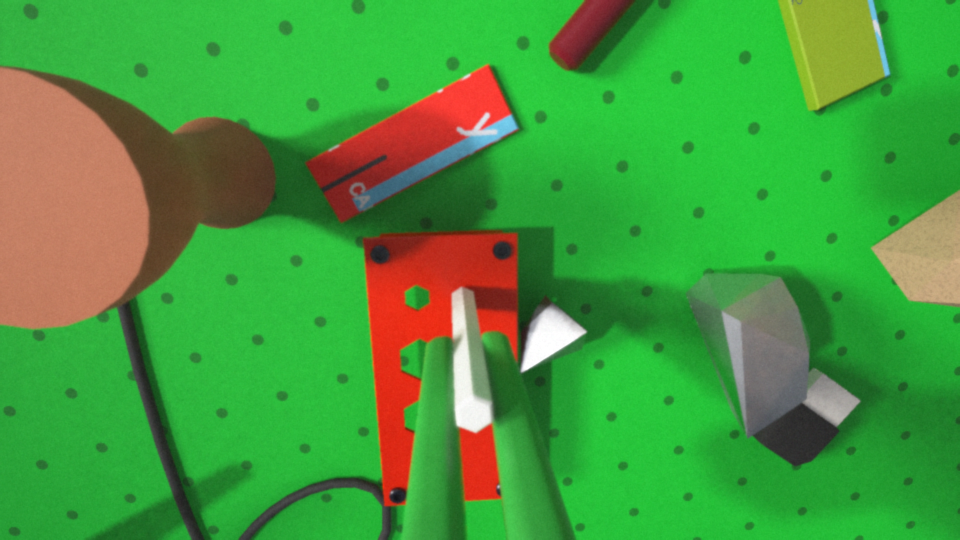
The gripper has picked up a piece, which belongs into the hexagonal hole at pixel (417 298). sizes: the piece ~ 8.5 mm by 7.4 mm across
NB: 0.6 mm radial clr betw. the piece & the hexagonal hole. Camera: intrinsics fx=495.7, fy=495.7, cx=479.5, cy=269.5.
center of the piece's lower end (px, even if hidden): (463, 297)
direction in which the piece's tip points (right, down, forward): [-0.06, -0.26, 0.96]
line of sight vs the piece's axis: 18 degrees
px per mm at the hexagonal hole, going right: 2.9
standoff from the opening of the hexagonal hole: 1.4 mm
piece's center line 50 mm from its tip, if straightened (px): (468, 359)
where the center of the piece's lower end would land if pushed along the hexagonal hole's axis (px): (462, 296)

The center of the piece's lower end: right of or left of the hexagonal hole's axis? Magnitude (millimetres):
right, 15.8 mm

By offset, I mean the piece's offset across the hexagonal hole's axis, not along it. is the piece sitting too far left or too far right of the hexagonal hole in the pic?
too far right

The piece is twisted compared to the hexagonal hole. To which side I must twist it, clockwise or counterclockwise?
Clockwise

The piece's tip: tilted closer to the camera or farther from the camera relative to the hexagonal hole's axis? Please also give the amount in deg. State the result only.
0 degrees

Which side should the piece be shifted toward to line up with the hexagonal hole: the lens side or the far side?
the far side

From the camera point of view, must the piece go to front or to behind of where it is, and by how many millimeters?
To behind, 1.3 mm
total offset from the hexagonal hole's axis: 15.9 mm
